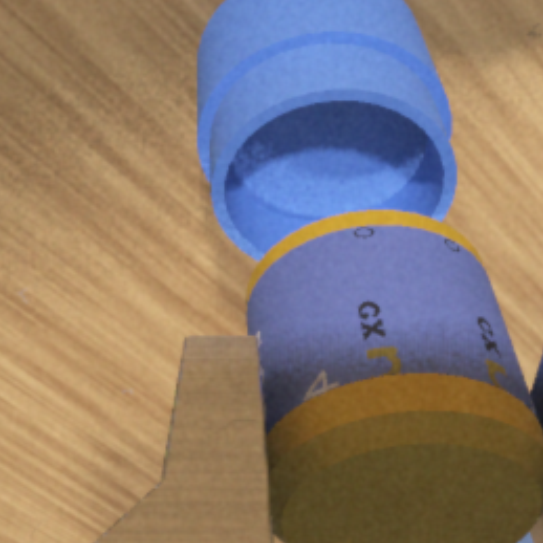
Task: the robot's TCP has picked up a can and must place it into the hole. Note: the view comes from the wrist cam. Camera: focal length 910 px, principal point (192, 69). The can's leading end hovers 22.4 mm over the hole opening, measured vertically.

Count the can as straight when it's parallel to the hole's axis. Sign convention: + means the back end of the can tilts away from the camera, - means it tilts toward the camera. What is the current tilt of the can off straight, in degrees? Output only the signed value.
+2

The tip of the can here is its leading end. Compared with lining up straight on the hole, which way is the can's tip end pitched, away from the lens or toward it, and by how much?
Toward the lens, 2°

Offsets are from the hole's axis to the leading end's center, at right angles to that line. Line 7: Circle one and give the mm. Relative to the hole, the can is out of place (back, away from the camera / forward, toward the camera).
Forward, toward the camera, 4 mm

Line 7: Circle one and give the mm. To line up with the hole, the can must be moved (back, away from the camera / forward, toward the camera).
Back, away from the camera, 4 mm
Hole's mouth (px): (333, 189)
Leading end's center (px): (362, 283)
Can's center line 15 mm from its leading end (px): (383, 388)
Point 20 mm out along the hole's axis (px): (353, 292)
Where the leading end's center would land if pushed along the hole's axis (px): (338, 167)
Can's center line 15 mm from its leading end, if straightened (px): (383, 385)
